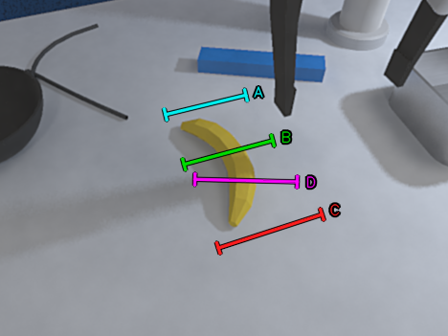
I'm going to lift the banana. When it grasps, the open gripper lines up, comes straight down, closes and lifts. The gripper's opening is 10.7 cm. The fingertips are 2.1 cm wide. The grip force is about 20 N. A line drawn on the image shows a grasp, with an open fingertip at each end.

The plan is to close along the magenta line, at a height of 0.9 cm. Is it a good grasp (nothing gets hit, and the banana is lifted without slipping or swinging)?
Yes
